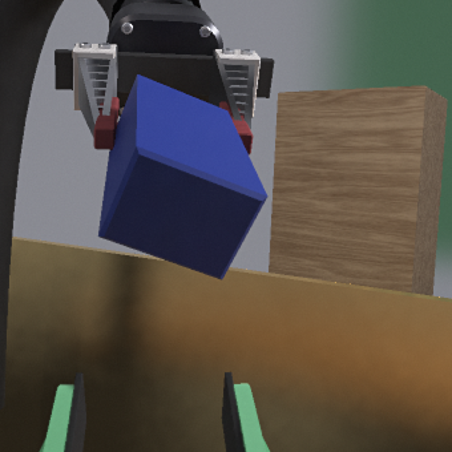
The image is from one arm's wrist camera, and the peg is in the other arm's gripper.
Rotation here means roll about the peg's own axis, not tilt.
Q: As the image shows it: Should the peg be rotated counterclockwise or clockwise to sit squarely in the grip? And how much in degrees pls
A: 20 deg counterclockwise
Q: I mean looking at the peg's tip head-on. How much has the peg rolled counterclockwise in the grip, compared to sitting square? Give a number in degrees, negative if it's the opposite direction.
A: -20
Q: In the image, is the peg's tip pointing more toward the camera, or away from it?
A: toward
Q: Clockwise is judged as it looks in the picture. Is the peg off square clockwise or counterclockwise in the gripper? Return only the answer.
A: clockwise
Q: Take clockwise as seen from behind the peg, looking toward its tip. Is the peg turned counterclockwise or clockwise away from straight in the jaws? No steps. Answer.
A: counterclockwise
